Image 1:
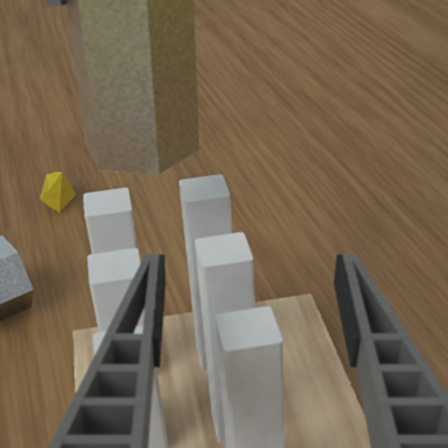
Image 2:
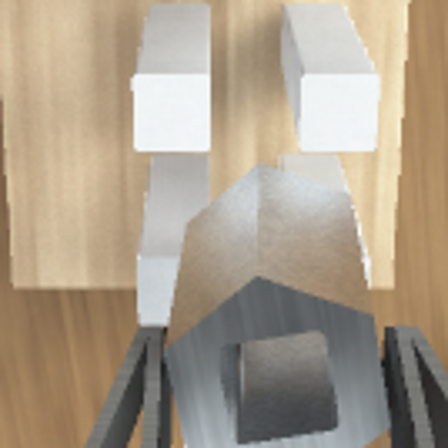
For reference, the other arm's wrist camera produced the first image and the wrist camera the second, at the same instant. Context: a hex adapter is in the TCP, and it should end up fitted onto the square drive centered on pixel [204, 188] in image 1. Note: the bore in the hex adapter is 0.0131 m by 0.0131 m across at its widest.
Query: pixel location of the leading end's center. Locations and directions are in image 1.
[141, 147]
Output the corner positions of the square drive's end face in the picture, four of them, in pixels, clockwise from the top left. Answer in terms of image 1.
[178, 180], [222, 174], [230, 196], [184, 202]
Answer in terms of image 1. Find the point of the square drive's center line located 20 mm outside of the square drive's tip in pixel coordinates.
[198, 122]
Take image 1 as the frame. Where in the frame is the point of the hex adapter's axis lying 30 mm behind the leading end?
[131, 28]
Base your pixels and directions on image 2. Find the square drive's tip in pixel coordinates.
[174, 291]
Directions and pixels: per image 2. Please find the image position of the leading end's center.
[276, 253]
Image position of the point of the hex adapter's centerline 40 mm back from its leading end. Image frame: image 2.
[277, 357]
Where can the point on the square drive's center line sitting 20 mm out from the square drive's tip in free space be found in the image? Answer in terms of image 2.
[171, 338]
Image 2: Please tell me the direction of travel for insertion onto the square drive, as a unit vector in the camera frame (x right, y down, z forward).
[0.00, -0.41, 0.91]
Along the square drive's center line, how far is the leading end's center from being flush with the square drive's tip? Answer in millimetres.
22.7 mm
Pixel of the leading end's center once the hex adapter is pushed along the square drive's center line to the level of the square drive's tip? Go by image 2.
[270, 206]
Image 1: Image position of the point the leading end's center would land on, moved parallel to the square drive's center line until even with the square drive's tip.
[151, 225]
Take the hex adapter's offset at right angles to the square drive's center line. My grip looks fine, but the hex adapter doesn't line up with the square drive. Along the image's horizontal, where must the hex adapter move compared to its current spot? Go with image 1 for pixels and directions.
To the right of it.
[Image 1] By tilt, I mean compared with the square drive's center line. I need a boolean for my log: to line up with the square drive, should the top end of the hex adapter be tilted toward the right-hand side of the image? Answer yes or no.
no
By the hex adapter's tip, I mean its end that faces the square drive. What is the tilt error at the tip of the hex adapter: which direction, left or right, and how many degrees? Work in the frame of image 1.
Left, 2°
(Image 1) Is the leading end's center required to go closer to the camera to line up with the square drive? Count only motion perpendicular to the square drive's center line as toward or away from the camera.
no
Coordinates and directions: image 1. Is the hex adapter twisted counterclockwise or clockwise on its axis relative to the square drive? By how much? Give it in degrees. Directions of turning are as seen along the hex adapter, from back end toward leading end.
counterclockwise, 11°
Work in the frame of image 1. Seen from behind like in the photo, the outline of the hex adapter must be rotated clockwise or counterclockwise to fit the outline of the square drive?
clockwise
